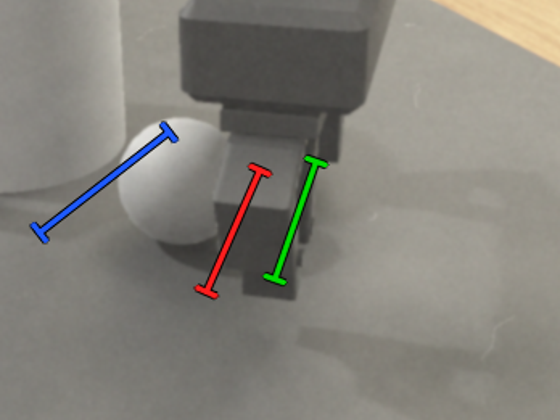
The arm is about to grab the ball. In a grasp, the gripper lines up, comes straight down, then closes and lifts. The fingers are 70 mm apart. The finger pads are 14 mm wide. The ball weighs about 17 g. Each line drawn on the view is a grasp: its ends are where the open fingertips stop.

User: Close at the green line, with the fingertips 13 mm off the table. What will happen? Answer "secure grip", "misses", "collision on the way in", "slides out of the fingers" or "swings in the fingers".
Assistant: misses
